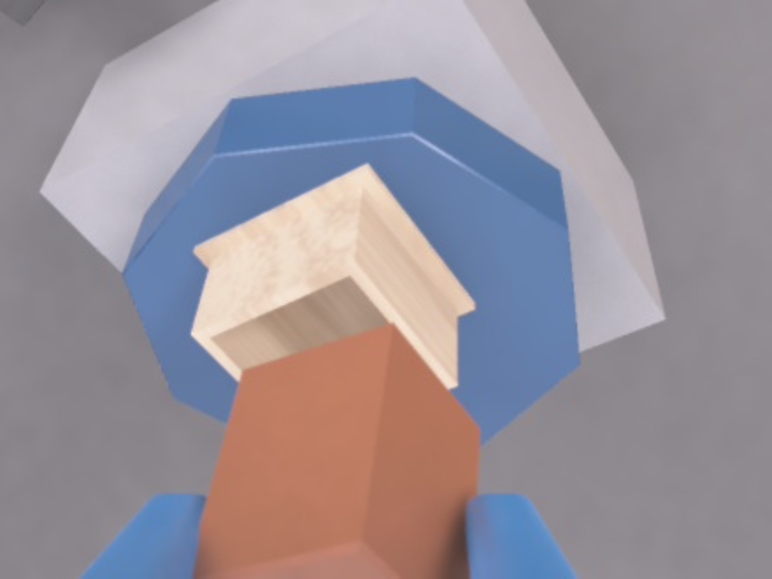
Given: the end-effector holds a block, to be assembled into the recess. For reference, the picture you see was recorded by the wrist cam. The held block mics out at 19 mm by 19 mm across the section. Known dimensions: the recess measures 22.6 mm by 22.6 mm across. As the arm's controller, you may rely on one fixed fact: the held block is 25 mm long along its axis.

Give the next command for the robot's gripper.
Swing the block's back end 3° right and 4° toward the camera, pivoting on its leading end. Shift the block 5 mm left and 18 mm away from the camera. Then push it straight in.
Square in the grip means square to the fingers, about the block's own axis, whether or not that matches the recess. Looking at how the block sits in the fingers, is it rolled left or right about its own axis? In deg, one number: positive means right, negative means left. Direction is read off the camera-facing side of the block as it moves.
-30
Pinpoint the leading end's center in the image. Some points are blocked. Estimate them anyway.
(363, 395)
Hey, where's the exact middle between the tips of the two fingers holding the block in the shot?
(340, 517)
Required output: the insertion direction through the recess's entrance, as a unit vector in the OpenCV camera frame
[0.03, -0.58, 0.81]
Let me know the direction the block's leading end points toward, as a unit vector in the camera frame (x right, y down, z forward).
[0.10, -0.63, 0.77]
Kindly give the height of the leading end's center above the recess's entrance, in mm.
21 mm
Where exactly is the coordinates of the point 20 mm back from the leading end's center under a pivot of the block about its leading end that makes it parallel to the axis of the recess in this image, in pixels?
(349, 558)
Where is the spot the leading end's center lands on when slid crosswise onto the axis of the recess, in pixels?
(309, 492)
